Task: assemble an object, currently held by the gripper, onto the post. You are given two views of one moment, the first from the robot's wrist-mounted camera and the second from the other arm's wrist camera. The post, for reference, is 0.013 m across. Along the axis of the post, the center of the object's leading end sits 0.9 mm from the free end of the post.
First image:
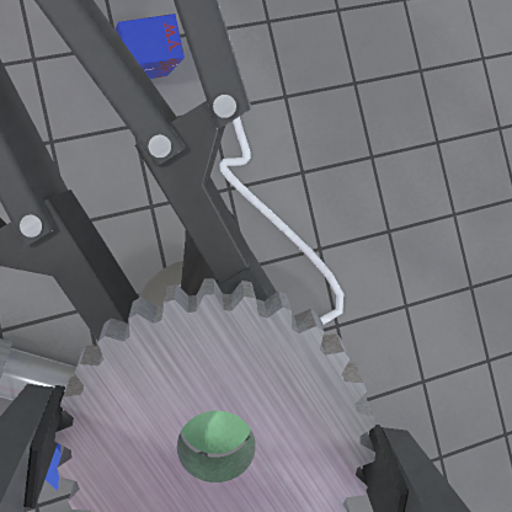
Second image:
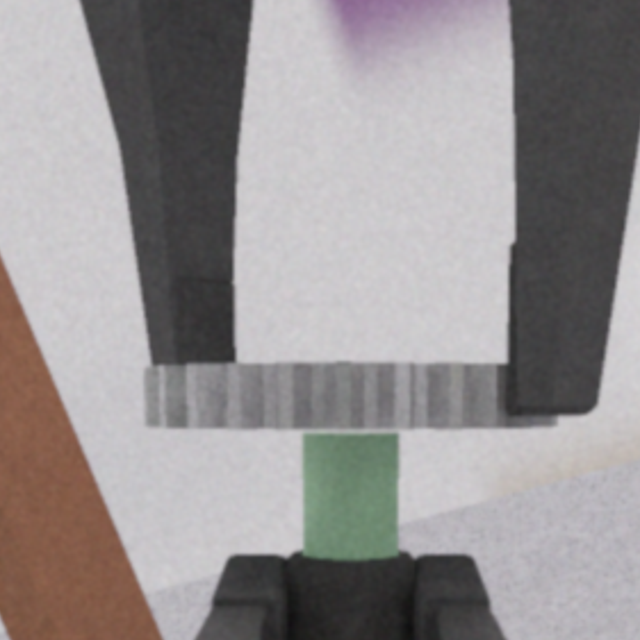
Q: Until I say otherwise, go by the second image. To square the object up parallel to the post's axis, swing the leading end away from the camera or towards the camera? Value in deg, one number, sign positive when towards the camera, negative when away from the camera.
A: 0
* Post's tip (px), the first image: (216, 420)
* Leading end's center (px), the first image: (215, 423)
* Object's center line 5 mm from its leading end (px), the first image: (216, 438)
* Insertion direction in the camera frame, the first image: [-0.02, -0.18, 0.98]
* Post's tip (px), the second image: (350, 433)
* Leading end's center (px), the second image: (351, 426)
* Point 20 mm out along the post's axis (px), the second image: (350, 278)
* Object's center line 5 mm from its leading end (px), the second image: (351, 388)
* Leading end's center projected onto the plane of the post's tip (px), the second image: (351, 433)
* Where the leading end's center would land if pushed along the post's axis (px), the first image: (215, 420)
